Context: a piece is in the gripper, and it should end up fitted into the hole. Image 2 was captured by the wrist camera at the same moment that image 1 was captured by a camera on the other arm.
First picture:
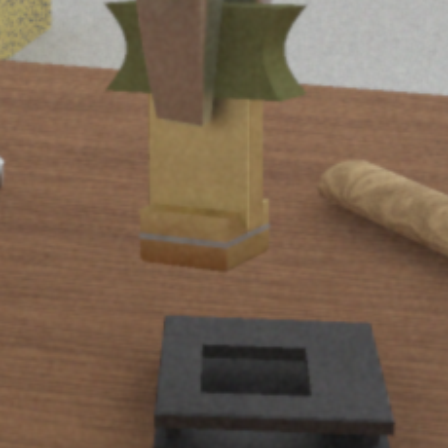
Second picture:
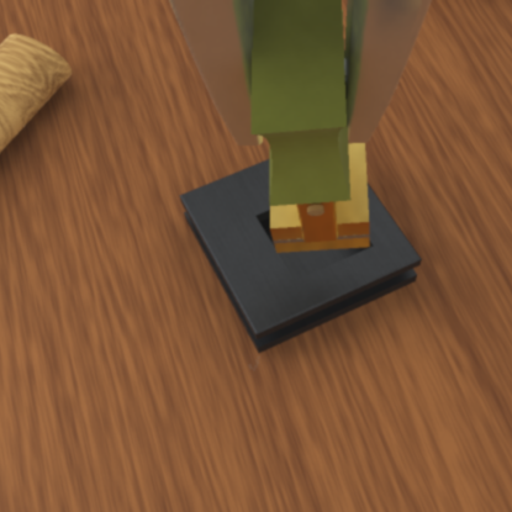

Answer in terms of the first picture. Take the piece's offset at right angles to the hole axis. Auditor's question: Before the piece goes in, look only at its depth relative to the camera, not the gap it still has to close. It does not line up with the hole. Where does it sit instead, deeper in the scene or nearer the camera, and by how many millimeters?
Deeper in the scene, 3.7 mm
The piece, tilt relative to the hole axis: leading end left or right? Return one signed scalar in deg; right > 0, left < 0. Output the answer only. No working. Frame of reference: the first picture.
3
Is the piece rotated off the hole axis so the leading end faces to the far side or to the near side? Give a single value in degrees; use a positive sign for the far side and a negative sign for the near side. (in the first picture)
-7
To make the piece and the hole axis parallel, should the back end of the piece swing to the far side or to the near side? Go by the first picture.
Near side
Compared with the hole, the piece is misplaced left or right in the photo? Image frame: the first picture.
Left
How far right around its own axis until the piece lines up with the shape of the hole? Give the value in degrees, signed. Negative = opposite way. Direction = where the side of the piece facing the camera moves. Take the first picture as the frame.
27
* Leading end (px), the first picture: (205, 256)
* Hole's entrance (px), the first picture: (255, 369)
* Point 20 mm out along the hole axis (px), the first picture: (260, 272)
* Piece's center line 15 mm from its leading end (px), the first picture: (205, 178)
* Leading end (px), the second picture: (321, 211)
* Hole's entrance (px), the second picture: (313, 230)
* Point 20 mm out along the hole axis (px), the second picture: (315, 172)
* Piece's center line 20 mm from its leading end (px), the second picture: (313, 148)
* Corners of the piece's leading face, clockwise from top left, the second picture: (279, 178), (363, 172), (366, 247), (279, 252)
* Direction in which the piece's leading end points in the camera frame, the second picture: [0.12, 0.32, 0.94]
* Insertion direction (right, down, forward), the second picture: [0.02, 0.42, 0.91]
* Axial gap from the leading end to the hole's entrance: 21.1 mm
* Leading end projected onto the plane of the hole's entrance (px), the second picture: (319, 270)
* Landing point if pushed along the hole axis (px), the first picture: (201, 358)
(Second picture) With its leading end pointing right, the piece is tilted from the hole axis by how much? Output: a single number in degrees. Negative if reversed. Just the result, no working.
5
